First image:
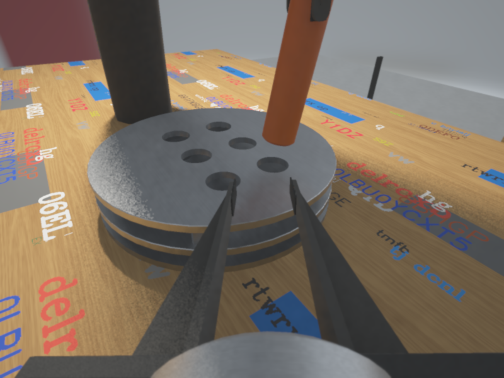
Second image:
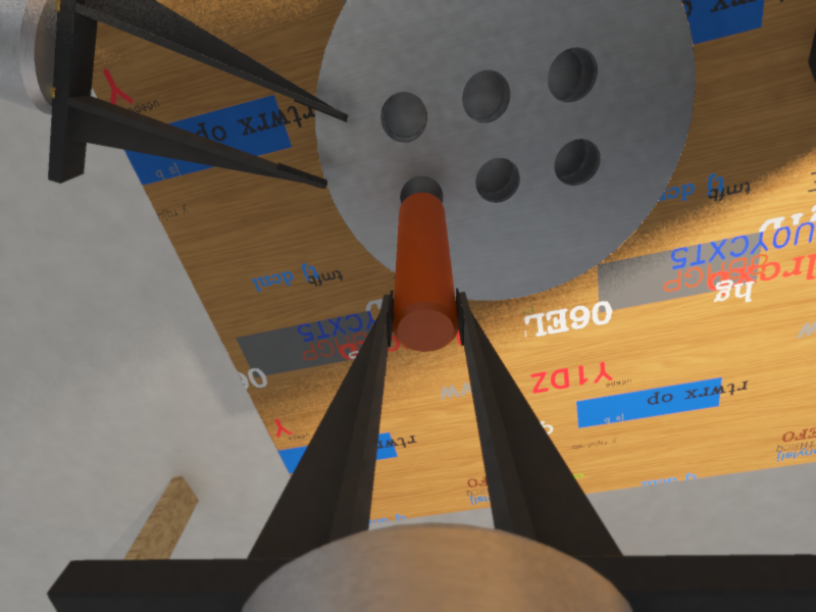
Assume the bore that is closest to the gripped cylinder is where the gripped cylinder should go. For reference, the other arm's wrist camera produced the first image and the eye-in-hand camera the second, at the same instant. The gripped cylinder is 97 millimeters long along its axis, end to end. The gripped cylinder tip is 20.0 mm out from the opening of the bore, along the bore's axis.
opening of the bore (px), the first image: [272, 164]
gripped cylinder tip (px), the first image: [277, 140]
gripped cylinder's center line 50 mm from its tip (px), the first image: [294, 70]
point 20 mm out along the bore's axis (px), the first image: [274, 140]
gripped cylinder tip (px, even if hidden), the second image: [421, 212]
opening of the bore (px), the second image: [421, 198]
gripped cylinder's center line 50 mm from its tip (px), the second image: [423, 262]
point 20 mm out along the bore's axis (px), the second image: [421, 207]
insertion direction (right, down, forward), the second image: [0.02, -0.47, 0.88]
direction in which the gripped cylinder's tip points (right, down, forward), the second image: [0.01, -0.62, 0.79]
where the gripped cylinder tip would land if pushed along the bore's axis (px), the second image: [421, 202]
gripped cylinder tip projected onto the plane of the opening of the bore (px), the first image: [275, 163]
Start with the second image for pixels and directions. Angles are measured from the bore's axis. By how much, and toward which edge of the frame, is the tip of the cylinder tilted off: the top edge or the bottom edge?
10° toward the top edge
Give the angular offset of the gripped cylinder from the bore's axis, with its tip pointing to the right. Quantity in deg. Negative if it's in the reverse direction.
-1
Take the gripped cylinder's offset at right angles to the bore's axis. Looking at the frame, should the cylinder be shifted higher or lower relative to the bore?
Higher
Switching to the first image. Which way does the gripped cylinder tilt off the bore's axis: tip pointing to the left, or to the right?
left
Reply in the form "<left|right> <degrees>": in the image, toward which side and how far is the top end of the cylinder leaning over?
right 9
